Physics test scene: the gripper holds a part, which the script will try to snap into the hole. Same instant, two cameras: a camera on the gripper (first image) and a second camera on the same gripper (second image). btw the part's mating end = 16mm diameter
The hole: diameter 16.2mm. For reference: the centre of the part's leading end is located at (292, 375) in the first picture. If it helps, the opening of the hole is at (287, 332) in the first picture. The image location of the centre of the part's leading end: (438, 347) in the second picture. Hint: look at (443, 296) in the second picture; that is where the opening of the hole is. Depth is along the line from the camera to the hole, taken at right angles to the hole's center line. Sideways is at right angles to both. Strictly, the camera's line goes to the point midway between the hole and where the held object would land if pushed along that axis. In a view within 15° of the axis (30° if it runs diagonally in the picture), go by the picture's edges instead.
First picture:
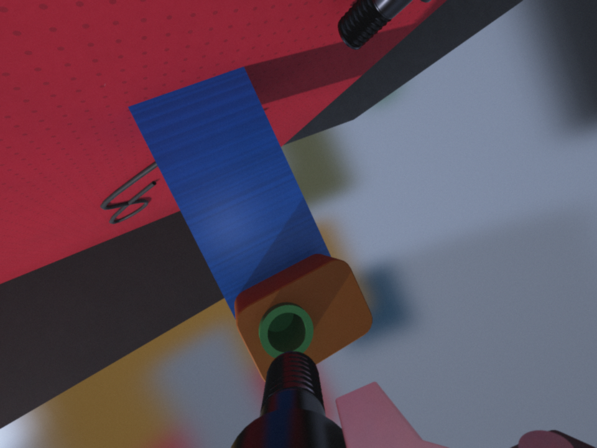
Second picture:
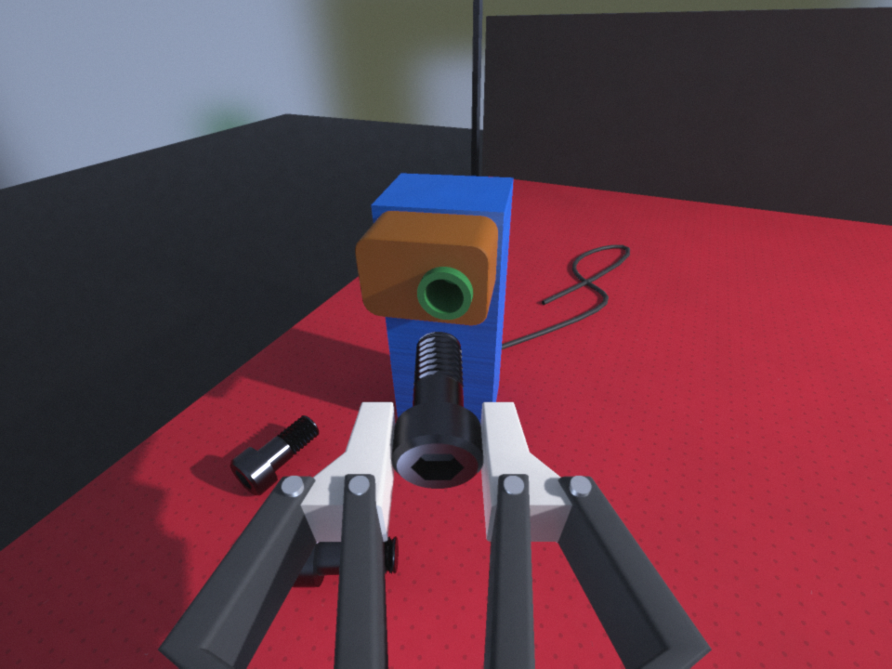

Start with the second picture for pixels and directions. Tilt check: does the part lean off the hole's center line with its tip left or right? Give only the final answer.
left
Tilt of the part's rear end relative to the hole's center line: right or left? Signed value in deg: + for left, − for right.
-13
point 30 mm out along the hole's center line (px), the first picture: (306, 366)
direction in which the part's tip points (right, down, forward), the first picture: [-0.01, -0.01, 1.00]
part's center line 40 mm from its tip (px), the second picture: (437, 445)
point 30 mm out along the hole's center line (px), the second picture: (426, 341)
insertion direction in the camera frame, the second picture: [0.21, -0.59, 0.78]
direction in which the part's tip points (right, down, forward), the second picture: [0.00, -0.66, 0.75]
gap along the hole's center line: 31.9 mm
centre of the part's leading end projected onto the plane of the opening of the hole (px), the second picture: (455, 299)
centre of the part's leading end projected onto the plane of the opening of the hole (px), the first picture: (275, 337)
